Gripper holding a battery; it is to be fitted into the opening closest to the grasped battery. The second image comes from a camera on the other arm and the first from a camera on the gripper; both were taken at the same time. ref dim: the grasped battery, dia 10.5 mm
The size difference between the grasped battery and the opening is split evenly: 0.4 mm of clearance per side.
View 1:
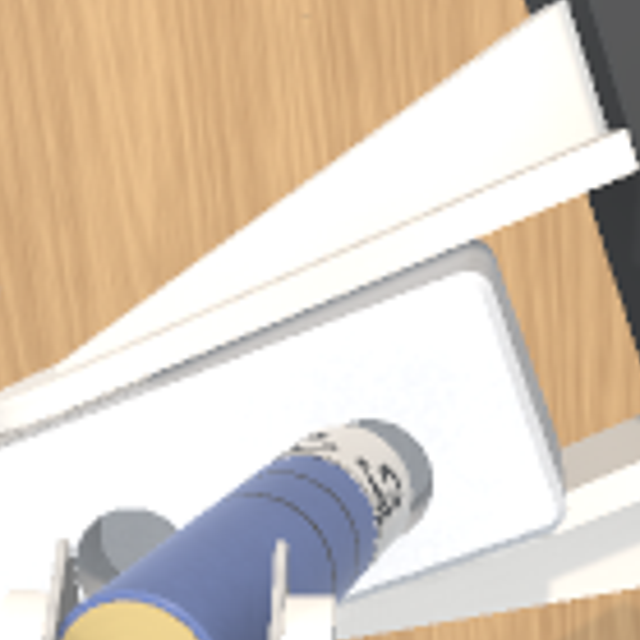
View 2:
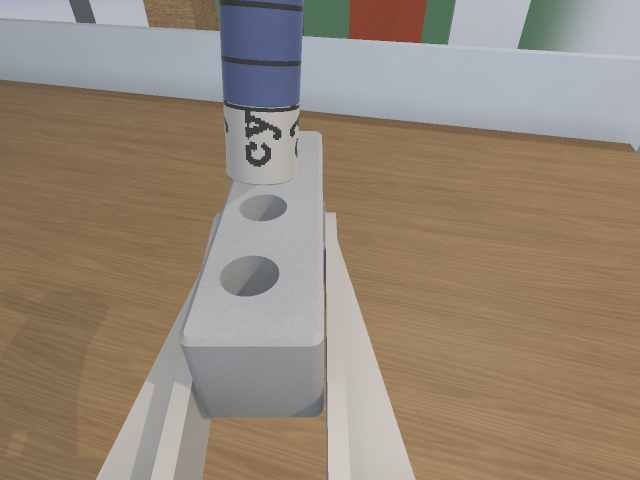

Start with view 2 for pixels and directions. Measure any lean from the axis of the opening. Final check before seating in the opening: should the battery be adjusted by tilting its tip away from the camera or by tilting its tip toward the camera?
It should be adjusted by tilting its tip 9° away from the camera.
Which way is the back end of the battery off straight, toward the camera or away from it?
Away from the camera, by 9°.
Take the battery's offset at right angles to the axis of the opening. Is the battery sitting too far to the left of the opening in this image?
No
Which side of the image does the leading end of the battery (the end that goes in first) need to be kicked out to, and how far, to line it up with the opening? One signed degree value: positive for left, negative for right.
-6°
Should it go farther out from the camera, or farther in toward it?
Farther out from the camera, 2.3 mm.
